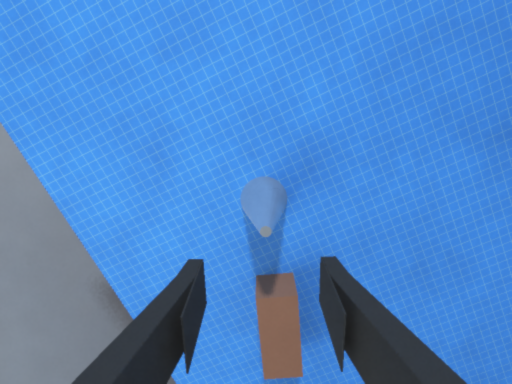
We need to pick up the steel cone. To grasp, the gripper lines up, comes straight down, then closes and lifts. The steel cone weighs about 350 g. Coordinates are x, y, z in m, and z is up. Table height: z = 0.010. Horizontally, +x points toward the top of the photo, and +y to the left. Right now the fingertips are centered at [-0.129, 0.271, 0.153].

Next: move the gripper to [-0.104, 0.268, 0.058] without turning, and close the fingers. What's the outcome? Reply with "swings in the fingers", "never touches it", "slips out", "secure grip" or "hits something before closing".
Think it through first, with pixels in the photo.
Open fingertips: [227, 183] and [300, 181]
Their height above the table: 0.048 m
Way in: clear.
Between the pads: nothing. They close 0.005 m to the side of it.
Answer: never touches it

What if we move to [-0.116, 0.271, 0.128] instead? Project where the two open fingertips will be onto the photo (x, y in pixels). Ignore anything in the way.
[211, 234] and [312, 232]

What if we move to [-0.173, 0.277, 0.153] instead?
[197, 357] and [303, 356]

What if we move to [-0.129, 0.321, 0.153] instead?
[98, 281] and [212, 278]

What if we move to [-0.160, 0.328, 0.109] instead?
[128, 287] and [212, 286]

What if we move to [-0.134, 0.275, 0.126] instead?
[205, 263] and [301, 261]

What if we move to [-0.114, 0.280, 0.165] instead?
[176, 264] and [303, 262]

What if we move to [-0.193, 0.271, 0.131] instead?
[216, 357] and [306, 355]

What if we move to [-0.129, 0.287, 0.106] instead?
[190, 239] and [277, 238]
